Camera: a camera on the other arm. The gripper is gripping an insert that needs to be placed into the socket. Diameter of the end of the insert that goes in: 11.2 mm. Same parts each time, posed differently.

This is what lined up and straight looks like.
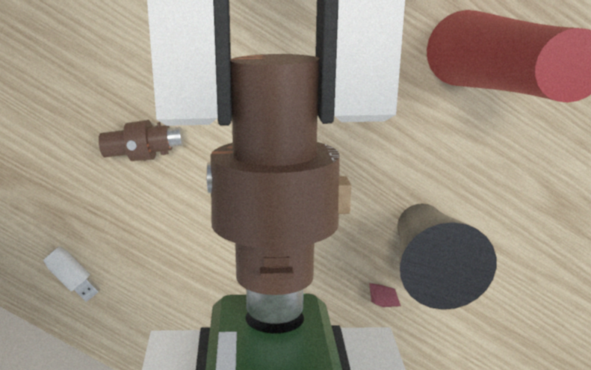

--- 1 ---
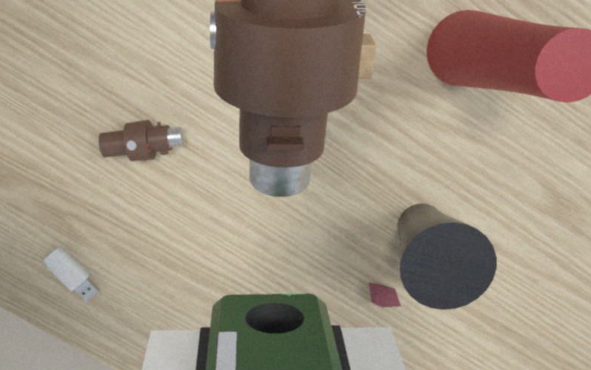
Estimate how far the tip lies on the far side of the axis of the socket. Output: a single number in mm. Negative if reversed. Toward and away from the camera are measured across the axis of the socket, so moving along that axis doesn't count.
2
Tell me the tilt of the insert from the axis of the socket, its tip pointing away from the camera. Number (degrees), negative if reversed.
14.0
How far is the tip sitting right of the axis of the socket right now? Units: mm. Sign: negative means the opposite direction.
1
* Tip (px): (279, 180)

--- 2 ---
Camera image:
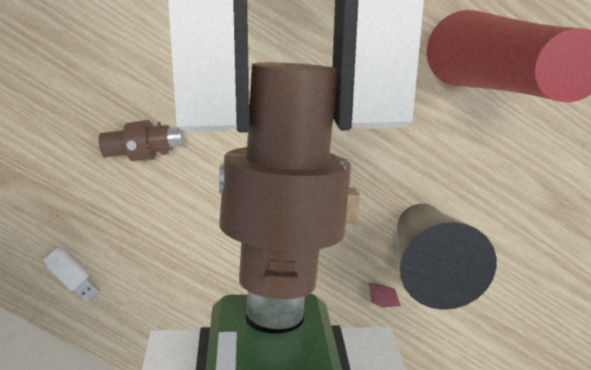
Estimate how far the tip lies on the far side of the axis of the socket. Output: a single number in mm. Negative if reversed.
0
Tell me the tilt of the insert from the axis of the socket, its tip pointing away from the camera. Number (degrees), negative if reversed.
-3.0
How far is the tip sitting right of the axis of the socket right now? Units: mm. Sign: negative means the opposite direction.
0
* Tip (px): (274, 315)

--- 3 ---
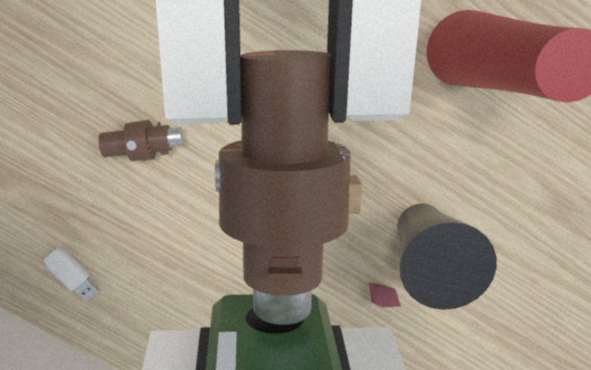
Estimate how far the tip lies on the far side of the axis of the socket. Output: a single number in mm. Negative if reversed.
-2
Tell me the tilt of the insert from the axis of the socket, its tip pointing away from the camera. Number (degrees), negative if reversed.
0.0
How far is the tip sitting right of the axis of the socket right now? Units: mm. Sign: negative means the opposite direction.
1
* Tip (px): (282, 309)

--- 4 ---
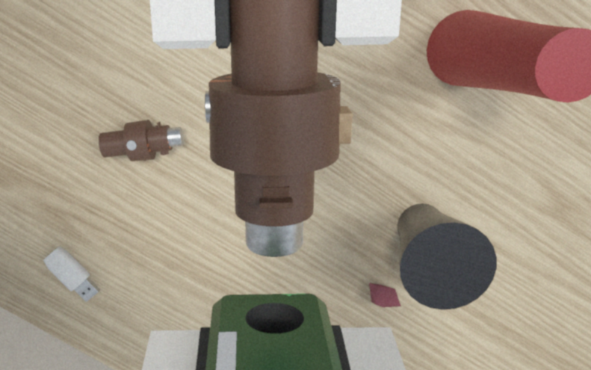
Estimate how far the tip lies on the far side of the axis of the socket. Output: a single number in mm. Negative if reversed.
4
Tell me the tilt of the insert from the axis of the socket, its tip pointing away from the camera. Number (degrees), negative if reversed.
2.3
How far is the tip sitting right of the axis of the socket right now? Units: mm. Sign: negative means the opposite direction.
0
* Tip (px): (274, 244)

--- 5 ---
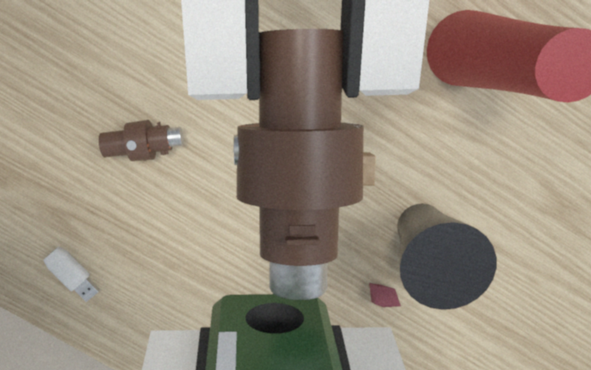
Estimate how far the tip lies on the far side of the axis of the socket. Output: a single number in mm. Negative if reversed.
0
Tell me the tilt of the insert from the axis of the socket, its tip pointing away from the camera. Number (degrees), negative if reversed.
-8.5
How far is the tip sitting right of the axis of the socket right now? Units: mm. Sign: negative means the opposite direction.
5
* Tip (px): (298, 289)

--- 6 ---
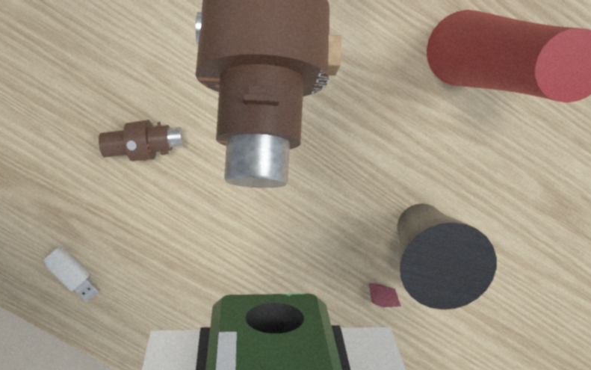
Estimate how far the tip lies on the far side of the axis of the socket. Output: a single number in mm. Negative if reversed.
-4
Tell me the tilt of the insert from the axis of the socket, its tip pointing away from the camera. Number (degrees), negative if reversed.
-27.9
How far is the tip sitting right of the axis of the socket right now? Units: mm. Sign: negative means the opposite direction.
-3
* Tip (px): (255, 183)

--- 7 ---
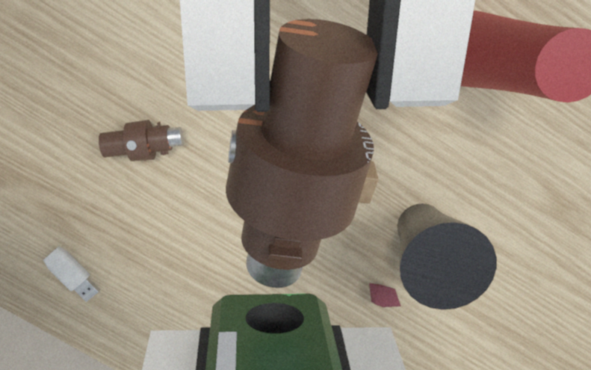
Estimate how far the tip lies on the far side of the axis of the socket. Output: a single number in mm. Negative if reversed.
4
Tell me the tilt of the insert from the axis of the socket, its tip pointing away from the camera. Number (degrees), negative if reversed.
18.4
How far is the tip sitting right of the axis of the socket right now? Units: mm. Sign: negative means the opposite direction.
0
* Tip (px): (273, 268)
